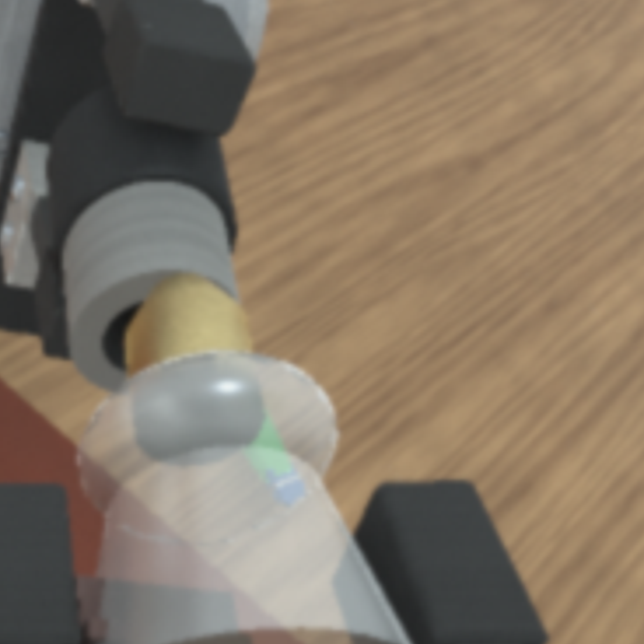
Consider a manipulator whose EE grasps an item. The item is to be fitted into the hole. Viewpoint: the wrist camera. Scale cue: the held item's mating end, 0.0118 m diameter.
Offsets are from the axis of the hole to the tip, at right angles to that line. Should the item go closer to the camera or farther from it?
Farther
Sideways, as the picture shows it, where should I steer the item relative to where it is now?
Further left
